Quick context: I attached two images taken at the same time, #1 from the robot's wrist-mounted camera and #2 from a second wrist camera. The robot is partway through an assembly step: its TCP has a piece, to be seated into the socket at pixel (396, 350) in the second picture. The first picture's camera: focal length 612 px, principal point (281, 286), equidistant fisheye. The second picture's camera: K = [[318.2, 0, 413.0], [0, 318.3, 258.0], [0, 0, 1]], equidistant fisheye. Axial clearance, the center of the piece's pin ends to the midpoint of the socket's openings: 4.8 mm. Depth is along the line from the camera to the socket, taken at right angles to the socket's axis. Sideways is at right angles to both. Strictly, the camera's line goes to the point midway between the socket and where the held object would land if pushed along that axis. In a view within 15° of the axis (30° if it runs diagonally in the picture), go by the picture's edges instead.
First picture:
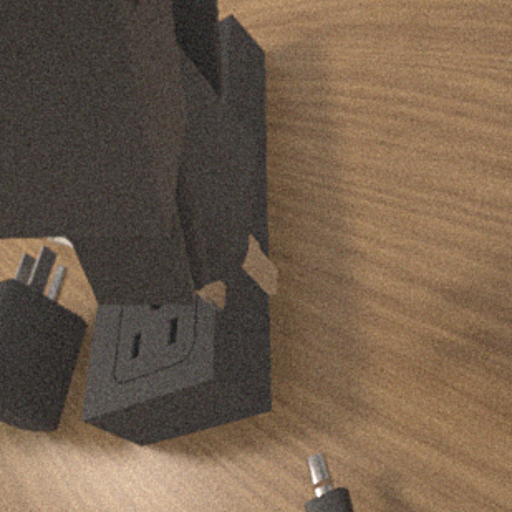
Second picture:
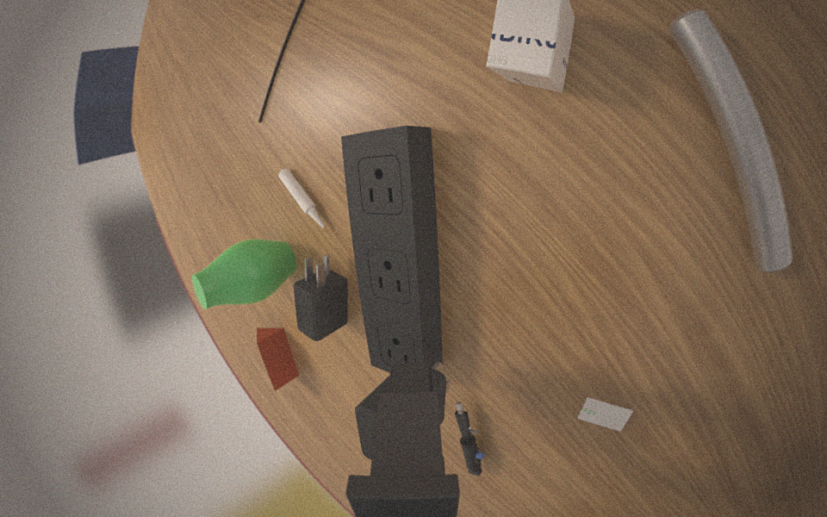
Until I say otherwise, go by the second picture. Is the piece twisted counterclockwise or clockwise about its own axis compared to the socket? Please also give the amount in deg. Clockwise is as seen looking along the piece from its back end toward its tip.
2° clockwise
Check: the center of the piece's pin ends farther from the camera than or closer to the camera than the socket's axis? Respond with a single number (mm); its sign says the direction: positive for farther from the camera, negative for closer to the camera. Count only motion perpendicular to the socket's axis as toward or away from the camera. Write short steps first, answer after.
The second picture: tip at (439, 373), socket at (396, 350)
The first picture: tip at (249, 272), socket at (155, 319)
Let g be the gap along the axis, d the offset away from the second picture's camera, and s the offset to the right in the second picture
s ≈ 27.2 mm
In the second picture it looks -9.2 mm out along the axis: 0.78 g + 0.62 d - 0.06 s = -9.2
In the first picture it looks -19.1 mm across the axis (down is positive): 1.0 d - 0.03 s = -19.1
Solving: g = 4.8 mm, d = -18.3 mm
So: -18.3
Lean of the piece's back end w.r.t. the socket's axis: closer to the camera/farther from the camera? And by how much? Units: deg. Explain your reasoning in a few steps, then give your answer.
If it were straight, the piece would be seen about 49° from end-on
It's seen about 43° from end-on
Its back end leans 49 - 43 = 6° closer to the camera, so its tip points farther from the camera
So: 6° closer
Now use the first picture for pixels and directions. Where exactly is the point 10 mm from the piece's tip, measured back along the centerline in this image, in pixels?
(224, 245)
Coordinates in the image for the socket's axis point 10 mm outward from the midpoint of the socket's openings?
(126, 301)
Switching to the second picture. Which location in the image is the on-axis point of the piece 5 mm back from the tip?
(435, 378)
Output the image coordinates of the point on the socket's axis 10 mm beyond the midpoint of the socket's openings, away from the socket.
(386, 358)
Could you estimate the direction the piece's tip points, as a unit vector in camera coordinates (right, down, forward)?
[0.49, -0.25, 0.84]
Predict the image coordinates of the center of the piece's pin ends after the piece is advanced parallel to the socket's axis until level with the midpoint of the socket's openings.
(443, 368)
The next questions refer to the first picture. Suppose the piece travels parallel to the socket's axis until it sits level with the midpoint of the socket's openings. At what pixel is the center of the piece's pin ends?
(262, 283)
